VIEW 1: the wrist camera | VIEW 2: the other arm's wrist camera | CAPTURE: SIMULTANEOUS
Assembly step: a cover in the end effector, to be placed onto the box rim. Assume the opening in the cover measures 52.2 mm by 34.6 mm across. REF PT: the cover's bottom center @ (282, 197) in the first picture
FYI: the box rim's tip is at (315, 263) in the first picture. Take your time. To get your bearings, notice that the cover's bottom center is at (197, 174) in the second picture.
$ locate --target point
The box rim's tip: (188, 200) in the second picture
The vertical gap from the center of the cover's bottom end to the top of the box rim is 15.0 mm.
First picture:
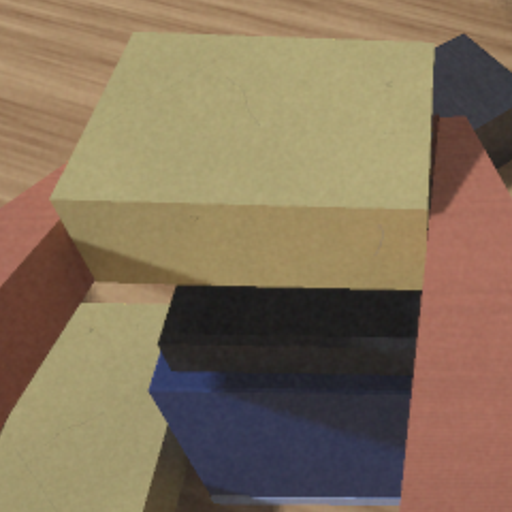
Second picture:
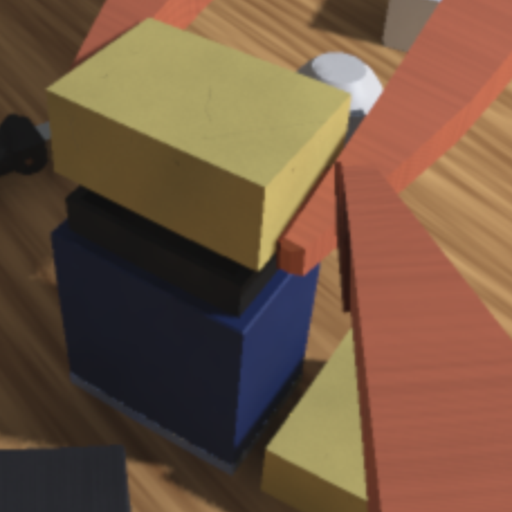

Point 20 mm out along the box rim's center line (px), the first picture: (305, 202)
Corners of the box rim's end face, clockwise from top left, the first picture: (205, 190), (447, 196), (445, 349), (157, 344)
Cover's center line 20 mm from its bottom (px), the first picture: (268, 125)
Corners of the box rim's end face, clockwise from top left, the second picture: (65, 197), (145, 129), (312, 203), (241, 287)
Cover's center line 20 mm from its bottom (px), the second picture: (199, 104)
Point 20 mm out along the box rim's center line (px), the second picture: (189, 138)
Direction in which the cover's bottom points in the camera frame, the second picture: [-0.07, 0.80, 0.59]
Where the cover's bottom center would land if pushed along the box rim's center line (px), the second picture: (196, 220)
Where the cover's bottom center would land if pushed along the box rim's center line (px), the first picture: (291, 241)
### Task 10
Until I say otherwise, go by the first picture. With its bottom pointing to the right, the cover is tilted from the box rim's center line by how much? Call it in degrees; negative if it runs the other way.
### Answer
0
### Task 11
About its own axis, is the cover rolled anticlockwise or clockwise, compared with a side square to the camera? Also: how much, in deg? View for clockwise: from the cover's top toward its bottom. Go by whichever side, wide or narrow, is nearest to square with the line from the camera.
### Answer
Clockwise, 19°
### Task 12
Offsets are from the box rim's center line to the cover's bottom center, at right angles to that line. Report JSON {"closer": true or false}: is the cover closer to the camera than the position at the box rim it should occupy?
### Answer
{"closer": false}
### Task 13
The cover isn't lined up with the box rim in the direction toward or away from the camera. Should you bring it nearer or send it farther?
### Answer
Nearer
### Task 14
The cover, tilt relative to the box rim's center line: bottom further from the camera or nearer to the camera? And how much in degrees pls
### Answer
0°
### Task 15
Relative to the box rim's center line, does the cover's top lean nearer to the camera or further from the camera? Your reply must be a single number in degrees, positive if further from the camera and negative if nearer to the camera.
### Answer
0
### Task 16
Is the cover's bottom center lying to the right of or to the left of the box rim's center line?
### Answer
Left
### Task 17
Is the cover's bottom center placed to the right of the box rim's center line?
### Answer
No
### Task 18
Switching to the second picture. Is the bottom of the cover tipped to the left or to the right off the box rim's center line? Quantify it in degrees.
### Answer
0°
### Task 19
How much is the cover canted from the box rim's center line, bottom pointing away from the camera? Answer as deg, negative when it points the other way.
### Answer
0
